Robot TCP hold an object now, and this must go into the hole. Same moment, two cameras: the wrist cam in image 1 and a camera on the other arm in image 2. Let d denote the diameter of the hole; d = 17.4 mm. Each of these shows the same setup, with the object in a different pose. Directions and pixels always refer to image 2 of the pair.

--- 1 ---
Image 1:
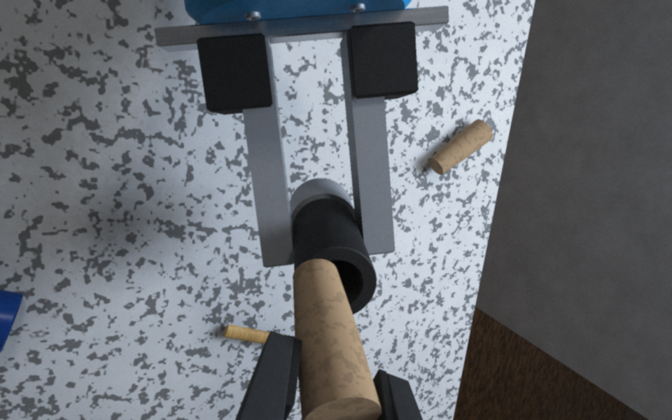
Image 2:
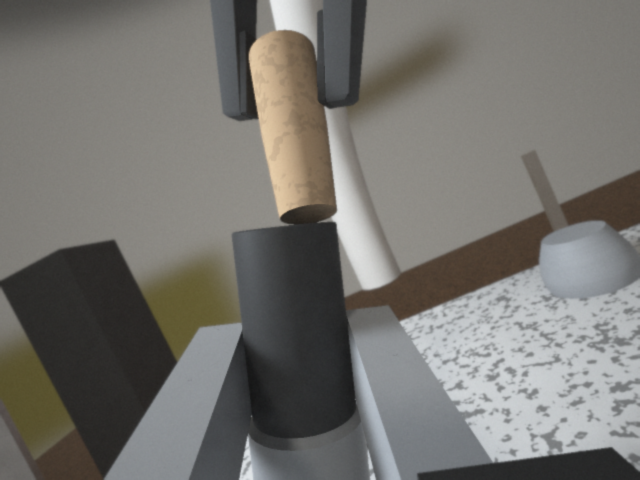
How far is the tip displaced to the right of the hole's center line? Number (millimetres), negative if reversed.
6
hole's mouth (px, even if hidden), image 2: [284, 227]

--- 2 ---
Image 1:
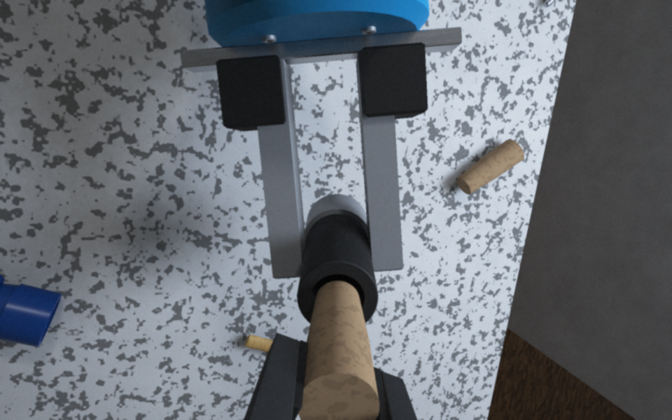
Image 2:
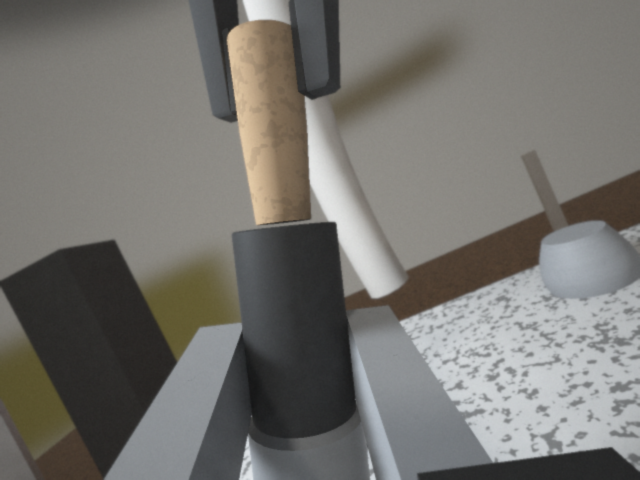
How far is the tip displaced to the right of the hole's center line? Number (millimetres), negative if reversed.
0
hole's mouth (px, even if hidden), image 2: [284, 227]

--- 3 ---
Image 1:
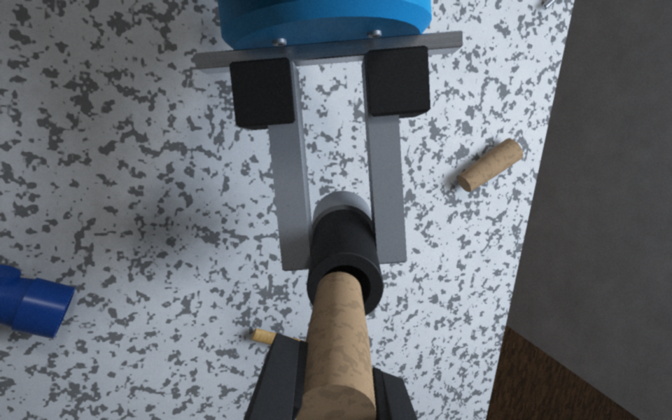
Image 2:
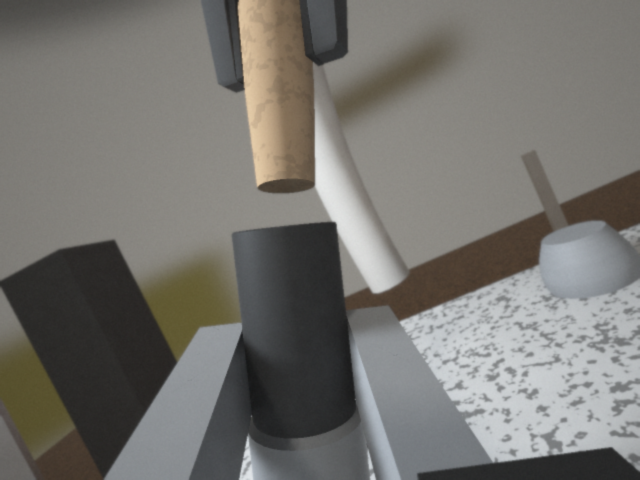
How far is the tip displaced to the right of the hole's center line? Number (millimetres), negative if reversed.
2
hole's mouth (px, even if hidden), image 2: [284, 227]

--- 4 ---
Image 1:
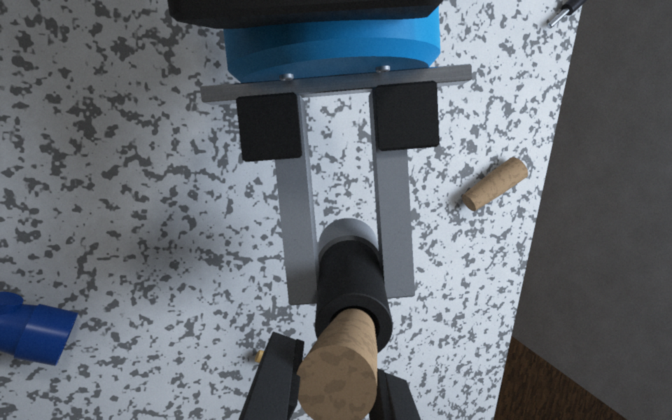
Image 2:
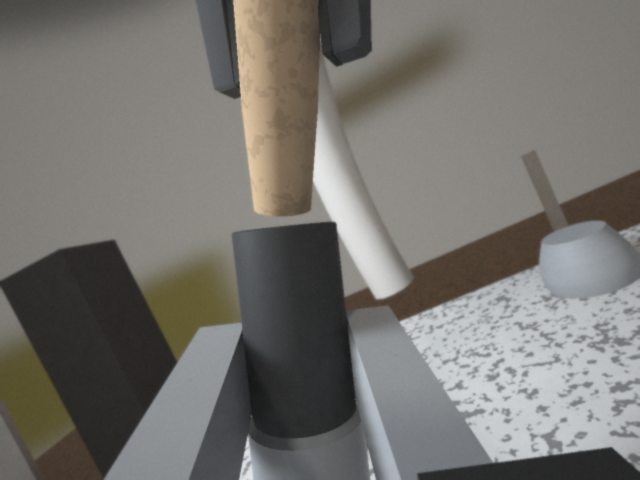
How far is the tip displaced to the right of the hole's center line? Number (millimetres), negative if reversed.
0
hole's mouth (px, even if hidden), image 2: [284, 227]

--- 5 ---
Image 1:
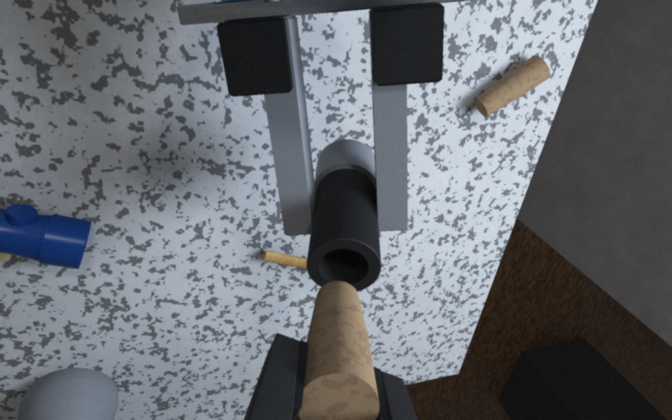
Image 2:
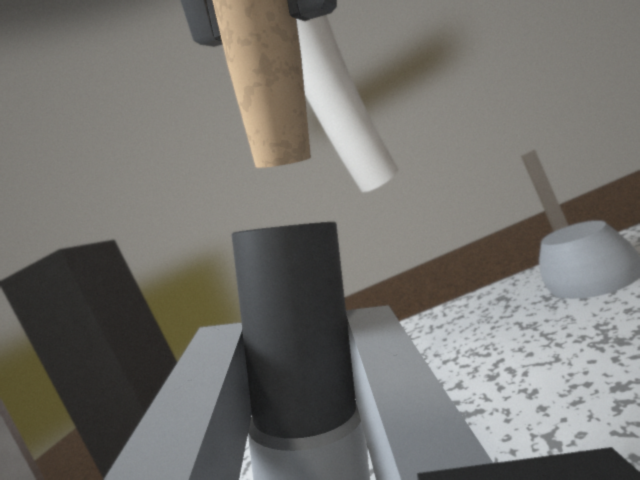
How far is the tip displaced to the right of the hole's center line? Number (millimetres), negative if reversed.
1
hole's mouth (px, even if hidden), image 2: [284, 227]
